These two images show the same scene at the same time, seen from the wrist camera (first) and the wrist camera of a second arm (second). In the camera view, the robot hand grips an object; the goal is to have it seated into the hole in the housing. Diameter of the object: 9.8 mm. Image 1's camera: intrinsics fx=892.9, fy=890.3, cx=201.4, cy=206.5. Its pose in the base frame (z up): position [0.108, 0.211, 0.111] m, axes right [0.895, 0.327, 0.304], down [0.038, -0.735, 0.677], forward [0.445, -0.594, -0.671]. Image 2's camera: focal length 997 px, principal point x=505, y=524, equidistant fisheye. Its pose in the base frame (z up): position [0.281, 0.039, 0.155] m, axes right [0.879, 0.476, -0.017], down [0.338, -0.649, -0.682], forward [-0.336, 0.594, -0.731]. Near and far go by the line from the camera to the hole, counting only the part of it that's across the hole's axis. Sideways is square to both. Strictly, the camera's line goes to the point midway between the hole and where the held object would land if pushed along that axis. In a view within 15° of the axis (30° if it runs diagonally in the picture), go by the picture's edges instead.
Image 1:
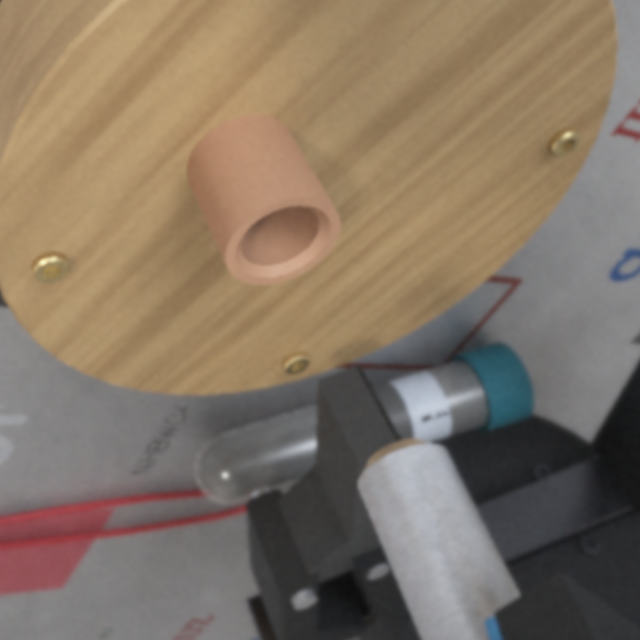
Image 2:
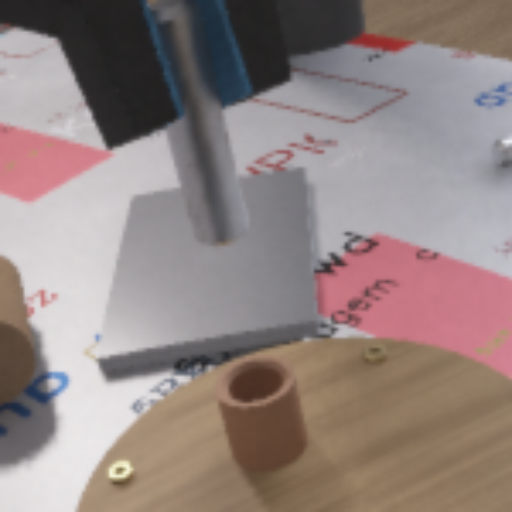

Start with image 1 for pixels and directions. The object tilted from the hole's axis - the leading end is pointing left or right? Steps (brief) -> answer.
Leading end at x=396, y=456
10 mm back along its center line: x=438, y=548
If it were straight, that would be at x=443, y=546
The difference has a component of 4.9 px left
At about 10.44 px/mm, that's 4.9 / 10.44 = 0.5 mm
Its back end leans asin(0.5 / 10) = 3° that way, so its leading end points right
Final answer: Right

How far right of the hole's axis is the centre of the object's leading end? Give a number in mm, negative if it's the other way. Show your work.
Leading end at x=396, y=456, hole at x=283, y=242
Gap along the axis ≈ 31.7 mm
Pushed straight in, it lands at x=284, y=241
Its miss has a component of 1.0 px right
Scale that way ≈ 7.86 px/mm
Offset = 1.0 / 7.86 = 0.1 mm
Final answer: 0.1

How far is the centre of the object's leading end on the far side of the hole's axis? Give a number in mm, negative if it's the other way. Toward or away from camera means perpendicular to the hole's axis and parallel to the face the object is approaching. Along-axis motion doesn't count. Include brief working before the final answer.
Image 1: leading end at x=396, y=456, hole at x=283, y=242
Image 2: leading end at x=223, y=236, hole at x=254, y=380
Let g be the gap along the axis, d the offset away from image 1's camera, and s the offset to the right in image 1
s ≈ 0.1 mm
In image 1 it looks 25.0 mm out along the axis: 0.79 g + 0.61 d = 25.0
In image 2 it looks 25.4 mm out along the axis: 0.8 g - 0.6 d - 0.06 s = 25.4
Solving: g = 31.7 mm, d = -0.1 mm
Final answer: -0.1
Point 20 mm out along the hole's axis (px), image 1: x=348, y=367
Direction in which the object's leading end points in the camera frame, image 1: [-0.26, -0.69, 0.67]
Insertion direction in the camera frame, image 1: [-0.30, -0.68, 0.67]
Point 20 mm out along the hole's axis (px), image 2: x=234, y=293
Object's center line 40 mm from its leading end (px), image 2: x=169, y=18
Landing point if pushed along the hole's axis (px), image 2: x=255, y=379

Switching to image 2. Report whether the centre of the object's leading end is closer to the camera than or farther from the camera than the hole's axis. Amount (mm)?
Farther, 0.1 mm
